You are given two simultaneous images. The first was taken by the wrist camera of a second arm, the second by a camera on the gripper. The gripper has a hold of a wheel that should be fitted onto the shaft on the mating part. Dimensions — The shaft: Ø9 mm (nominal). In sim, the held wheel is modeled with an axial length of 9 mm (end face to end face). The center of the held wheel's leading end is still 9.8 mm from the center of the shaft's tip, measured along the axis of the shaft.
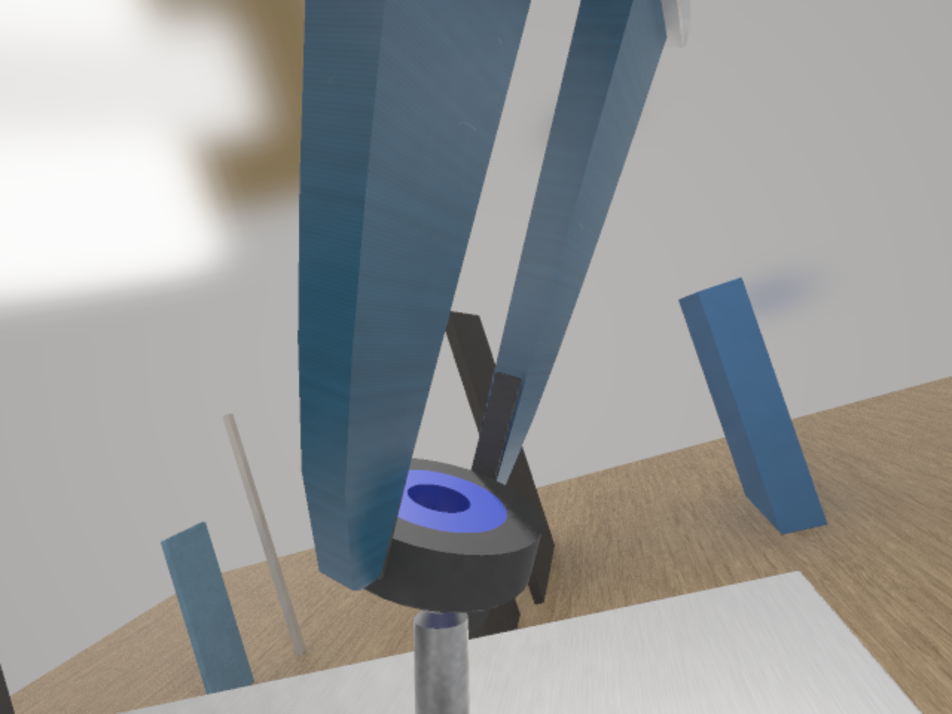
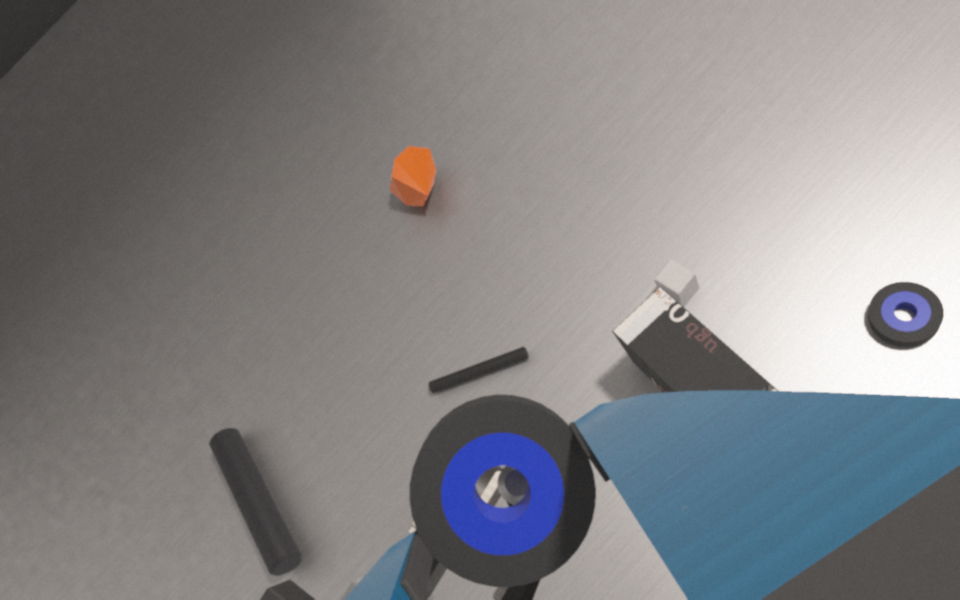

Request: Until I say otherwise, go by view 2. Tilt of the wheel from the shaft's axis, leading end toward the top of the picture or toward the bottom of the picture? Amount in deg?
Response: 19° up

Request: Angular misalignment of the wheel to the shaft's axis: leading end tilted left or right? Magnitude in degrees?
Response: 5° left

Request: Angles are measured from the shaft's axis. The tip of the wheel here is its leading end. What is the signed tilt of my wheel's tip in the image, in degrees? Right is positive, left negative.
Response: -5°

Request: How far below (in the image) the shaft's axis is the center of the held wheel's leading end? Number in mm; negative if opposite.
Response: 0
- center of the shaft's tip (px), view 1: (440, 607)
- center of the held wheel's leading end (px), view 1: (427, 549)
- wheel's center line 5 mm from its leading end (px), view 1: (433, 520)
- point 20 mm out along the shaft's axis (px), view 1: (438, 484)
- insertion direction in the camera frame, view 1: [0.03, 0.99, -0.10]
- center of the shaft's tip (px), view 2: (517, 482)
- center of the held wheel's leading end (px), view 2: (501, 481)
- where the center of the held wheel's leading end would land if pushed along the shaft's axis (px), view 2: (506, 484)
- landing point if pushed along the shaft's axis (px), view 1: (428, 610)

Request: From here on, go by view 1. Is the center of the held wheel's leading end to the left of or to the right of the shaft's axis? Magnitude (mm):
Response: 2 mm left

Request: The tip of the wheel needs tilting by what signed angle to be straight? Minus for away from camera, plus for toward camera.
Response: +14°

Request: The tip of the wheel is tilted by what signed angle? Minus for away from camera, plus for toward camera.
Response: -14°

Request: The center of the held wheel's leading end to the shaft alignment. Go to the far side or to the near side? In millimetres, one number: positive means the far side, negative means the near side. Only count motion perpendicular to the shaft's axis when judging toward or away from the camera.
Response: 1
